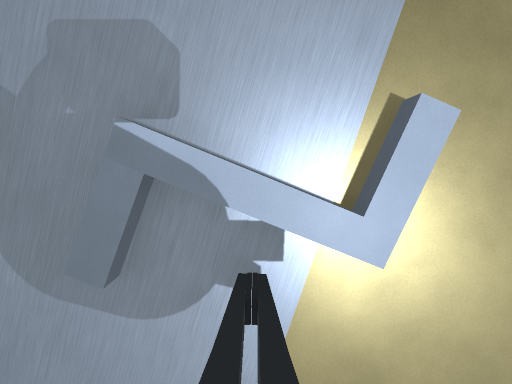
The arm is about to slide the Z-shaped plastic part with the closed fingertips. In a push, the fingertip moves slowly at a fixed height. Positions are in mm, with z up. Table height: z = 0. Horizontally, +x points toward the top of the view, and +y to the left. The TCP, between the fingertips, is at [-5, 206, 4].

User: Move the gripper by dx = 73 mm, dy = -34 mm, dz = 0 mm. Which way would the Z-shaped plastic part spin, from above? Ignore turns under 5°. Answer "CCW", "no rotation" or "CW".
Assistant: CCW

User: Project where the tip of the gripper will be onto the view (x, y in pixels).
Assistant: [329, 124]

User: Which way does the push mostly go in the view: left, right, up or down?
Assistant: up

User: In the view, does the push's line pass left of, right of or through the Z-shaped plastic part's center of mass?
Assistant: Right of it

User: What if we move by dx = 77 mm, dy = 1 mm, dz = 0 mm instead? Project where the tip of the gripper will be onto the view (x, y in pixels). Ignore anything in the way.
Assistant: [248, 115]
